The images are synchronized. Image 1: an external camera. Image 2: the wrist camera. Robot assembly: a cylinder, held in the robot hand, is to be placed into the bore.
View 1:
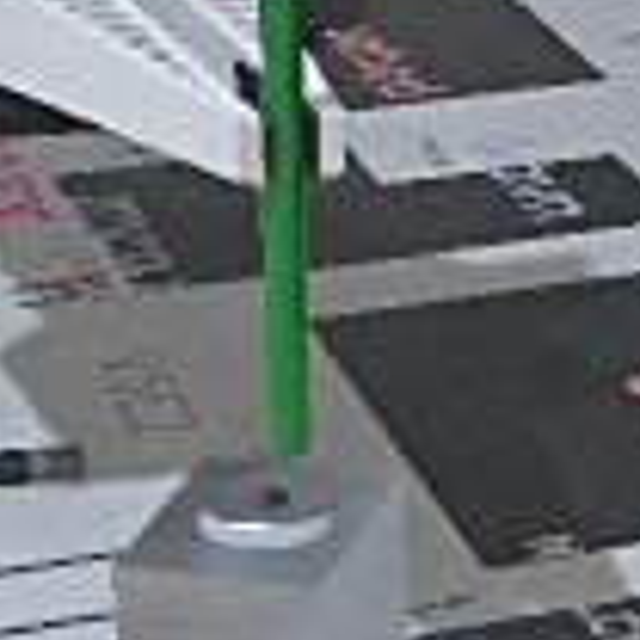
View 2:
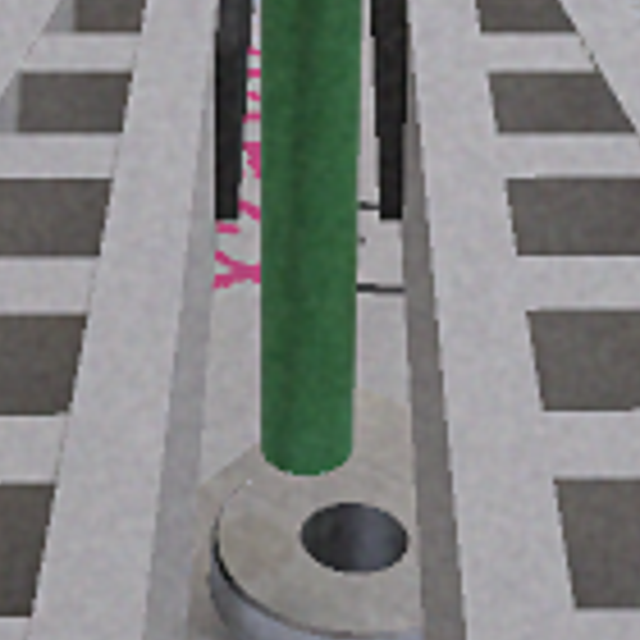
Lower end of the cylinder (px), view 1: x=288, y=451
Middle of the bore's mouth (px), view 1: x=266, y=498
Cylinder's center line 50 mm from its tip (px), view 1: x=284, y=146
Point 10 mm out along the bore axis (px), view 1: x=263, y=441
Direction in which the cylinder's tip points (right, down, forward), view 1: [-0.02, 0.96, 0.28]
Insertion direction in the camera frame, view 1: [0.00, 0.93, 0.38]
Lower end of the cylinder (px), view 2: x=306, y=449
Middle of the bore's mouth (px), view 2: x=354, y=537
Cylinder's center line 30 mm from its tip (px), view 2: x=310, y=91
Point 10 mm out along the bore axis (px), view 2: x=364, y=419
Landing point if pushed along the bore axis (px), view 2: x=299, y=536
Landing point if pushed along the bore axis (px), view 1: x=291, y=493
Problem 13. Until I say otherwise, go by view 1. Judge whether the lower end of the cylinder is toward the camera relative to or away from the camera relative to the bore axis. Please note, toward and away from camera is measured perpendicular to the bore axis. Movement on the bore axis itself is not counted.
Away
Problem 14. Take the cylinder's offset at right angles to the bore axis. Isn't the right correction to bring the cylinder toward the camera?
Yes
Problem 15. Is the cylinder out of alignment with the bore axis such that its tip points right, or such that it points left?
Left
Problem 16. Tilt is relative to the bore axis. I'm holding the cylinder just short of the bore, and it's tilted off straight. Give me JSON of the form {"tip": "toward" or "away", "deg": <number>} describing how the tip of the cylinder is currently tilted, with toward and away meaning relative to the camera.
{"tip": "toward", "deg": 5.8}
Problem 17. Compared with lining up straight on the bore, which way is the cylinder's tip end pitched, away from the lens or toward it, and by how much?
Toward the lens, 5.8°
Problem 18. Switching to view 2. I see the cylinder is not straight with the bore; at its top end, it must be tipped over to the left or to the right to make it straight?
It must be tipped to the right.
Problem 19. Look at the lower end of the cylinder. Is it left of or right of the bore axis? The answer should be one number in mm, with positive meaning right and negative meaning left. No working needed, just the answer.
-4.1
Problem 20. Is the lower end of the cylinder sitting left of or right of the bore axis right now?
Left
